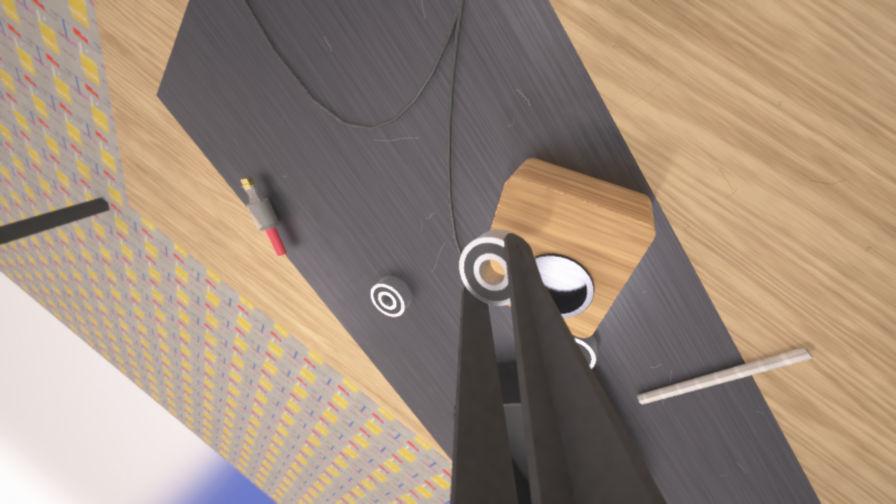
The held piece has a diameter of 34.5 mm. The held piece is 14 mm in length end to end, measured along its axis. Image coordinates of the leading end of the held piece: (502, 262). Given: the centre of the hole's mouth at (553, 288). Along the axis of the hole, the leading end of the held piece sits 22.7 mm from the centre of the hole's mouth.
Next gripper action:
Swing the held piece's rear end 7 degrees to the right and 7 degrees away from the viewer, pivoting on its leading end. Shift the held piece 2.95 cm to the right and 1.82 cm away from the viewer. Then guide it straight in.

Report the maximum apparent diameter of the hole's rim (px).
66

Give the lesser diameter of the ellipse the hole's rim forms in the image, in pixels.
51

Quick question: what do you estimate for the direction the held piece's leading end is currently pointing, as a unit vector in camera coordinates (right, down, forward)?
[0.49, -0.31, 0.81]

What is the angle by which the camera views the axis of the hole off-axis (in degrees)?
35

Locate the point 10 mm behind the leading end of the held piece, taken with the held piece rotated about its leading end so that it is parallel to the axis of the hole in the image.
(496, 272)

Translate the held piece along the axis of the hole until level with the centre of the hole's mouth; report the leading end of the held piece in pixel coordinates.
(514, 242)
